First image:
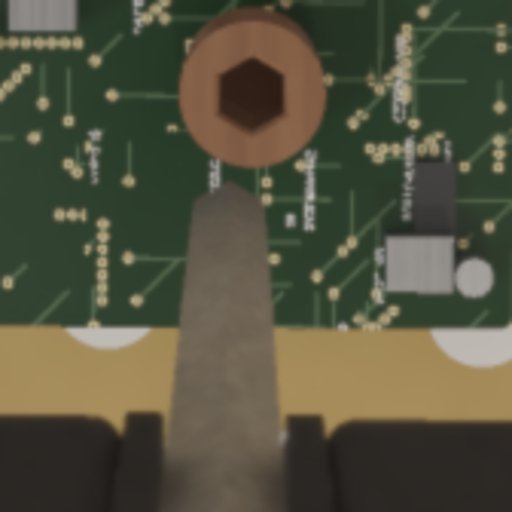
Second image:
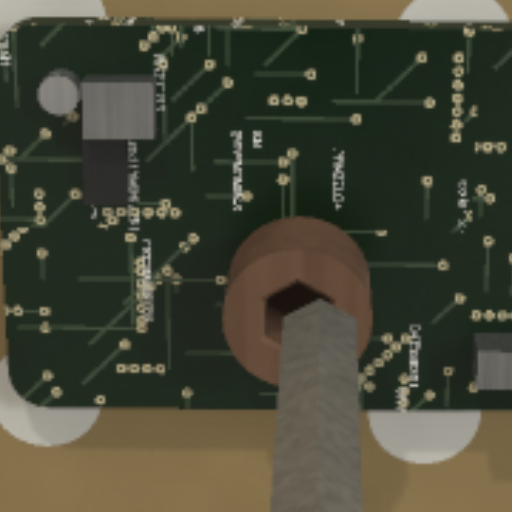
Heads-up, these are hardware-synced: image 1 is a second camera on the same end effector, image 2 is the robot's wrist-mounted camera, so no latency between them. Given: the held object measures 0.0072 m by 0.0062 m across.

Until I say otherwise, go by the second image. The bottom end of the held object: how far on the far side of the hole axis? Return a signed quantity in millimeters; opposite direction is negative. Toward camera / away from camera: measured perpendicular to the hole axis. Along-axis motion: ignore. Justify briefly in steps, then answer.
Tip at (319, 334), hole at (297, 319)
Gap along the axis ≈ 20.0 mm
Pushed straight in, it lands at (320, 251)
Its miss has a component of 68.6 px toward the camera
Scale that way ≈ 9.46 px/mm
Offset = 68.6 / 9.46 = 7.3 mm
Final answer: -7.3
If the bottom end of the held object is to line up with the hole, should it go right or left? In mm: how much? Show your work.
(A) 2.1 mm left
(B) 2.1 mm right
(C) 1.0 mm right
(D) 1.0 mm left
Tip at (319, 334), hole at (297, 319)
Gap along the axis ≈ 20.0 mm
Pushed straight in, it lands at (320, 251)
Its miss has a component of 20.9 px right
Scale that way ≈ 10.16 px/mm
Offset = 20.9 / 10.16 = 2.1 mm
Final answer: A
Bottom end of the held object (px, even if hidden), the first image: (228, 220)
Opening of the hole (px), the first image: (252, 94)
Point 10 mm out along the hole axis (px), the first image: (253, 115)
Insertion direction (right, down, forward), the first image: [-0.01, -0.05, 1.00]
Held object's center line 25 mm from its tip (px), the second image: (316, 489)
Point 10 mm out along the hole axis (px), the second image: (295, 362)
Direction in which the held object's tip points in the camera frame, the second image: [-0.01, -0.32, 0.95]
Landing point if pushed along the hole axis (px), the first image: (229, 164)
